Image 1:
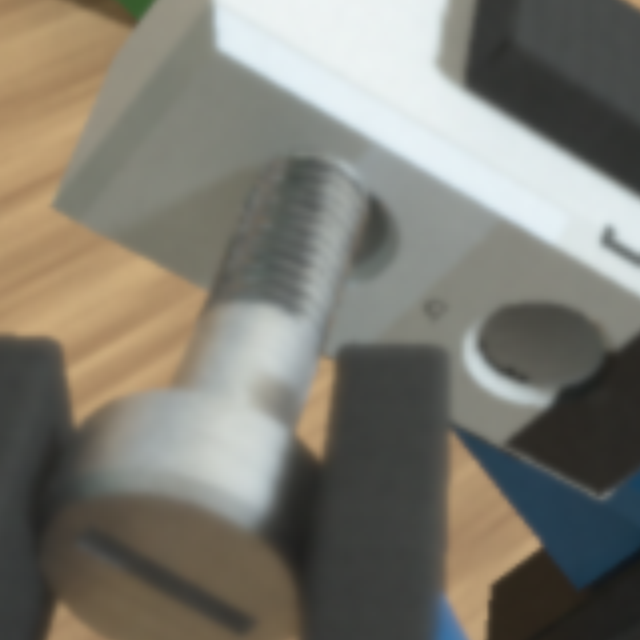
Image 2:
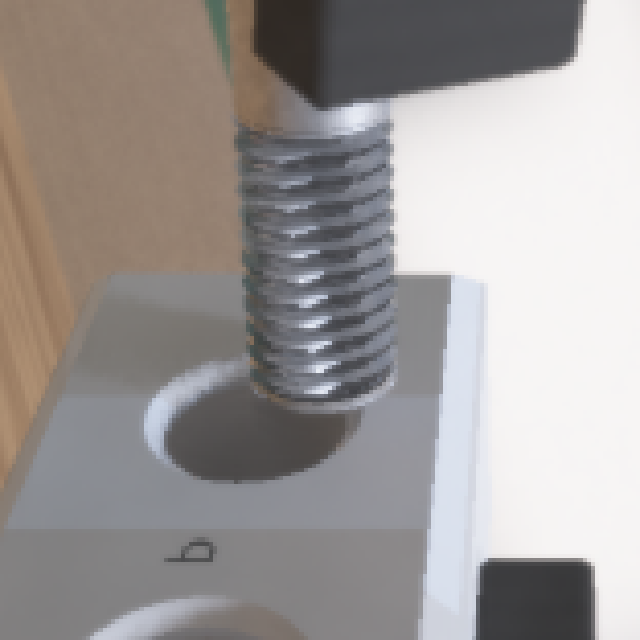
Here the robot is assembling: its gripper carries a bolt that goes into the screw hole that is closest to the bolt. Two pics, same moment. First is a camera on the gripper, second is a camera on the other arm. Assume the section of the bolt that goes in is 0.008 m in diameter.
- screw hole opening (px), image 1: (319, 232)
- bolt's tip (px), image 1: (314, 192)
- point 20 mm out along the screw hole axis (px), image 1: (265, 463)
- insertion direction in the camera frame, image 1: [0.08, -0.62, 0.78]
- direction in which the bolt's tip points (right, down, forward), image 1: [0.15, -0.56, 0.82]
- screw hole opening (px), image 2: (254, 413)
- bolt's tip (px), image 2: (324, 378)
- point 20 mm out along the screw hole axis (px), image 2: (215, 64)
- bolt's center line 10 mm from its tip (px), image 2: (317, 207)
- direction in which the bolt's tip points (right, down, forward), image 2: [-0.02, 0.91, 0.42]
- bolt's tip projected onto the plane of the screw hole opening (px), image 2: (325, 385)
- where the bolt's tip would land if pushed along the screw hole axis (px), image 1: (315, 187)
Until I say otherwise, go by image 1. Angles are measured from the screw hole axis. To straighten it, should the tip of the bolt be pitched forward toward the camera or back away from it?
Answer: The tip should be pitched forward toward the camera.
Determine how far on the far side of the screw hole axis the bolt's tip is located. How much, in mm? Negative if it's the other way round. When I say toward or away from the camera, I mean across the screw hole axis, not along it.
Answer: -4.1
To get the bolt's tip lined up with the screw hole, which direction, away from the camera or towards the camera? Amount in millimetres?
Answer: away, 4.1 mm
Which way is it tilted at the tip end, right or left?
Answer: right
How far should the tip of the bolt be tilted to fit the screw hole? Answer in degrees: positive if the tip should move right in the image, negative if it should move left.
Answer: -5°
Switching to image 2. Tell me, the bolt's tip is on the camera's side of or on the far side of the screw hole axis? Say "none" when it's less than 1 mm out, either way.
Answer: far side
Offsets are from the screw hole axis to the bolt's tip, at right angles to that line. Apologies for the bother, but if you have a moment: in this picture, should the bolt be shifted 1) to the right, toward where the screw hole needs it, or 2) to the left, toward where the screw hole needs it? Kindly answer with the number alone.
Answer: 2
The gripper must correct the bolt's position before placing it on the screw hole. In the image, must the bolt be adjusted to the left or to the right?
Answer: To the left
